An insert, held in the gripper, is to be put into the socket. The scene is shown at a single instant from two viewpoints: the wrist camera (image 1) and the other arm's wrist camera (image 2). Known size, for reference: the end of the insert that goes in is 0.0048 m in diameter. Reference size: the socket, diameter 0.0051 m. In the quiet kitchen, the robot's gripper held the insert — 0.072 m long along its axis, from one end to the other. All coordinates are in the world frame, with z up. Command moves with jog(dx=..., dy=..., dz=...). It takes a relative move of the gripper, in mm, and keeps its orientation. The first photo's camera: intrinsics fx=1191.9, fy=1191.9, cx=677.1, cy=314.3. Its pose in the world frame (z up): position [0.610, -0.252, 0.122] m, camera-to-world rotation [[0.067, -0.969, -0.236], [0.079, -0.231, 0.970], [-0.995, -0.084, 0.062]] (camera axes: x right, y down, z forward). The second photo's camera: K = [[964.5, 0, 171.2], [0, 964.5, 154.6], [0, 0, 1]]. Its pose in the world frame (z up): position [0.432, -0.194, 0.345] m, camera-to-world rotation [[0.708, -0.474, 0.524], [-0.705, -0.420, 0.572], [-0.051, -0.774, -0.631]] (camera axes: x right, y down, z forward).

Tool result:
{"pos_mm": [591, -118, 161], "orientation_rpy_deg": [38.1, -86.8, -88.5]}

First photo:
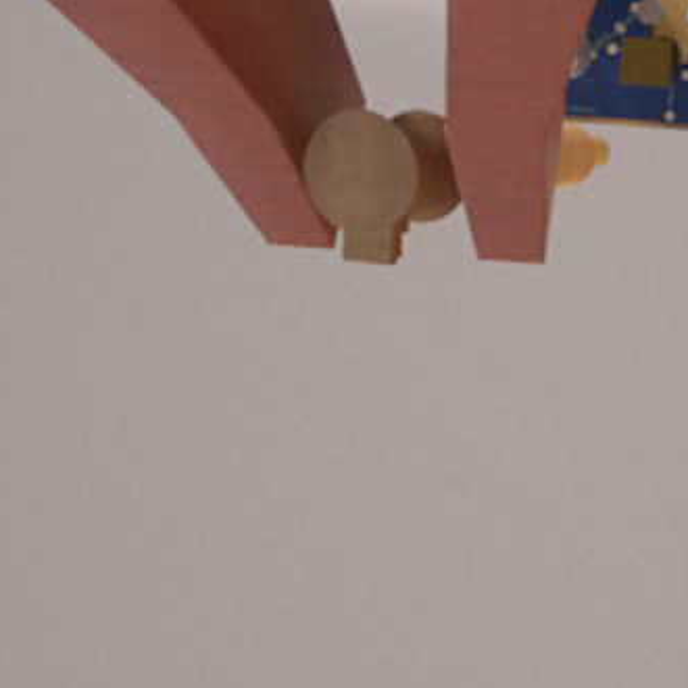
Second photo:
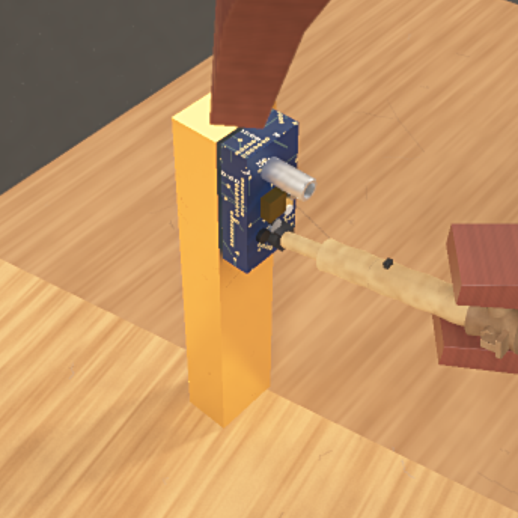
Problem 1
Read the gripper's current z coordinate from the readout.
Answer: 161 mm
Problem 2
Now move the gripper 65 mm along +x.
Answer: jog(dx=65, dy=0, dz=0)
